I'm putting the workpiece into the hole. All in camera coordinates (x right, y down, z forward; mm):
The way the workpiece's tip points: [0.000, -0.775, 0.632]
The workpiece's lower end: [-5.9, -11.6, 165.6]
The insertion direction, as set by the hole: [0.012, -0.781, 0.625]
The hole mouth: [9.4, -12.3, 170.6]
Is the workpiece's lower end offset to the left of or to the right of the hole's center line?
Left

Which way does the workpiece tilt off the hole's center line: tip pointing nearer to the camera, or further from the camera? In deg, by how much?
Further, 1°

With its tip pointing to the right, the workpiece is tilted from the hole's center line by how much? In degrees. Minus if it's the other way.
-1

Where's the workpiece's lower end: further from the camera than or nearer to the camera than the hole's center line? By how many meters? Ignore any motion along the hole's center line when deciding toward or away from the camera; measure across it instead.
Nearer, 0.003 m
